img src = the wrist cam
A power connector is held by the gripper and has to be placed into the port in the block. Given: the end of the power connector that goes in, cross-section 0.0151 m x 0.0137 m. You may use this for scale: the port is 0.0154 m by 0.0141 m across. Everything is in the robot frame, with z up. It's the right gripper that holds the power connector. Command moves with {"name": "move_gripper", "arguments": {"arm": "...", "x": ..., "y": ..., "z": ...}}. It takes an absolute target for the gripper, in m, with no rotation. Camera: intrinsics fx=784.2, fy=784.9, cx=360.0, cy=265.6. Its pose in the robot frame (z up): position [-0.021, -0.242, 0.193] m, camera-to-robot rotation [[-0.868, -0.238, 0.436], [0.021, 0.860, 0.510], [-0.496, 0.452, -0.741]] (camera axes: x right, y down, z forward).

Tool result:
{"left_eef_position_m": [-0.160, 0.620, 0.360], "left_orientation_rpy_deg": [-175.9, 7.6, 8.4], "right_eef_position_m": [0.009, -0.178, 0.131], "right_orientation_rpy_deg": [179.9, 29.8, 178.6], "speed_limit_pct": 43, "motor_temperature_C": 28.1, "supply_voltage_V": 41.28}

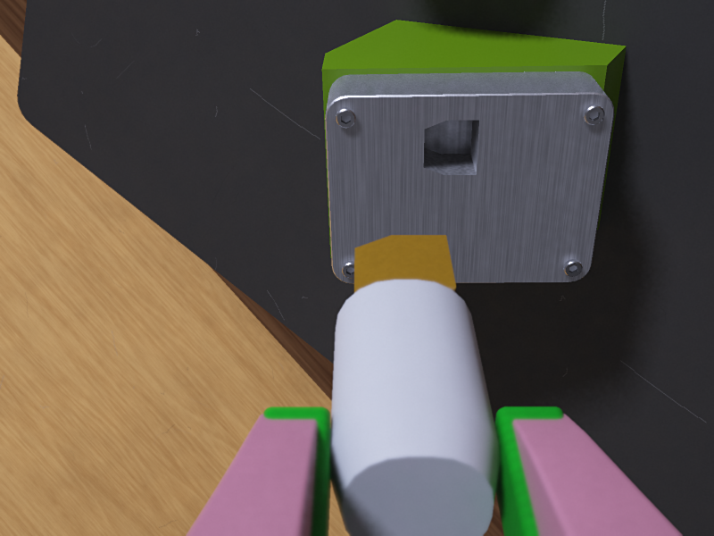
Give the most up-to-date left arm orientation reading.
[-175.9, 7.6, 8.4]

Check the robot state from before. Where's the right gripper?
[0.009, -0.178, 0.131]
